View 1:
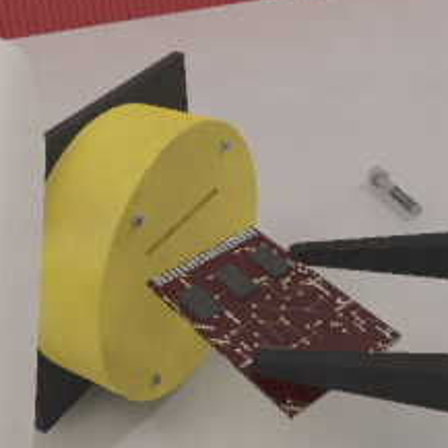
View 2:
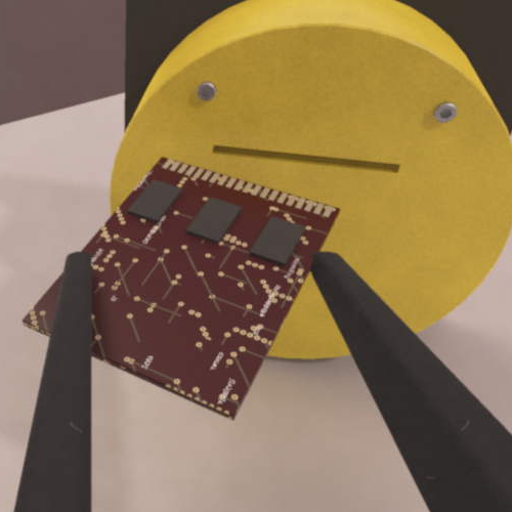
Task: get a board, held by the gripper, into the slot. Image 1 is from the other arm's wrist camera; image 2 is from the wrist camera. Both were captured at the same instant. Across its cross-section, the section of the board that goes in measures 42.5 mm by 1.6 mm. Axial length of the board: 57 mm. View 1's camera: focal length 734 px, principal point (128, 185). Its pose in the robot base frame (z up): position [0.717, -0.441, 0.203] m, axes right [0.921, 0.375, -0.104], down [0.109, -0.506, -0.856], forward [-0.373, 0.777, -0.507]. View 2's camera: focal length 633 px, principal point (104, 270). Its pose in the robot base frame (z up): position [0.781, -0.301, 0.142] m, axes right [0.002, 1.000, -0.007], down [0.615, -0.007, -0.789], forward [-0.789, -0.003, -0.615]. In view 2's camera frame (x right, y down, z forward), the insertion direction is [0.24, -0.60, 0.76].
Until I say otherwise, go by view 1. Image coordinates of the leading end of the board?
(200, 254)
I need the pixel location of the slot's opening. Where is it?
(183, 220)
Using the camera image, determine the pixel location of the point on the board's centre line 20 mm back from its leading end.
(247, 291)
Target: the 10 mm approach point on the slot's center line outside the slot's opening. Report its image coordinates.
(210, 228)
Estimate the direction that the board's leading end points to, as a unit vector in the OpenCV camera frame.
[-0.60, -0.48, 0.64]
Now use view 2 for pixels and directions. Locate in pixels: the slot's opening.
(303, 158)
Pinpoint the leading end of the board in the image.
(245, 183)
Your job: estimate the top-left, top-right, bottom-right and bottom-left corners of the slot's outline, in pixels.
(213, 144), (400, 164), (397, 173), (212, 153)
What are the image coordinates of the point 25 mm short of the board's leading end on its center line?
(198, 252)
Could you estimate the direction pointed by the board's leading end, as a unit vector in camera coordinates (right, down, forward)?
[0.51, -0.64, 0.57]
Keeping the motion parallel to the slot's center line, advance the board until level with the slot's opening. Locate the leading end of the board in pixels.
(250, 154)
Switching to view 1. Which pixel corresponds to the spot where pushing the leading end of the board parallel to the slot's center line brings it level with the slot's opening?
(162, 241)
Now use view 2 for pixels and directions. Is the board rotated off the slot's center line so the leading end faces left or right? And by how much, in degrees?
17.9° right
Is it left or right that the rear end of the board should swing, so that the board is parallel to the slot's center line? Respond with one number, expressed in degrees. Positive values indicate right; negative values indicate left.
+17.9
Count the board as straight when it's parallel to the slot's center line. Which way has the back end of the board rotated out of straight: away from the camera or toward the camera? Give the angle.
Away from the camera, 7.4°
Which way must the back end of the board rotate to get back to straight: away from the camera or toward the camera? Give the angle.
Toward the camera, 7.4°
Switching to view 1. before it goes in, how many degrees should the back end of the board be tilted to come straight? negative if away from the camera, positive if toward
-7.7°
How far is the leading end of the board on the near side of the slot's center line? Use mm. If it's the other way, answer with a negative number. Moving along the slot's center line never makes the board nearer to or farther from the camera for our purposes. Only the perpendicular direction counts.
+9.3
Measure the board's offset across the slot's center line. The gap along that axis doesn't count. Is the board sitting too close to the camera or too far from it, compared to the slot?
Too close
